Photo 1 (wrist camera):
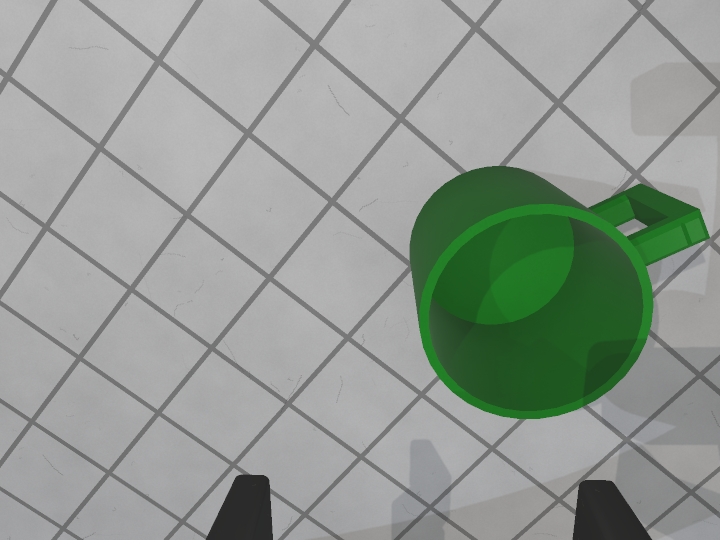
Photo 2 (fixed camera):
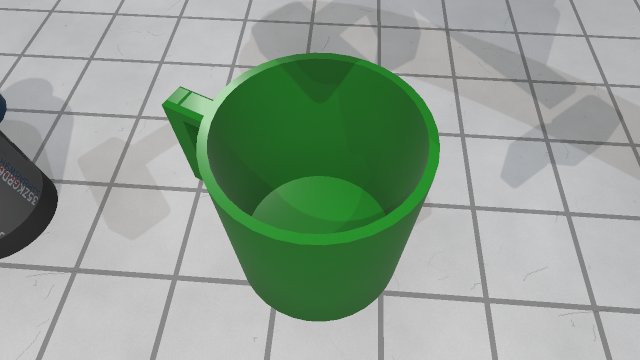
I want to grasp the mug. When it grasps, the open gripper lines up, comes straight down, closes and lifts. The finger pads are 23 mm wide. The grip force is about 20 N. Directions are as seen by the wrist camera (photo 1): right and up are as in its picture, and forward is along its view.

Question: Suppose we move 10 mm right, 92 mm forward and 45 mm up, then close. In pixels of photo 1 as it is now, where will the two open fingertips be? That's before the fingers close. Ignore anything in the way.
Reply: (330, 311) and (520, 312)

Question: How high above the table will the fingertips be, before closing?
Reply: 66 mm

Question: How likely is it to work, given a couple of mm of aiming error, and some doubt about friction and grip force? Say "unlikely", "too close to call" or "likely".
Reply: likely

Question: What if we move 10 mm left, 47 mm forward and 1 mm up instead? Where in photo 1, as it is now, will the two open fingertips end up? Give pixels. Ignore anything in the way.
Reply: (259, 453) and (492, 457)

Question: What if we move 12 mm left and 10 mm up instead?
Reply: (222, 474) and (525, 478)

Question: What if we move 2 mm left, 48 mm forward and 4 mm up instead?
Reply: (286, 443) and (517, 446)

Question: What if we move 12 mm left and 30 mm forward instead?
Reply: (245, 474) and (499, 478)
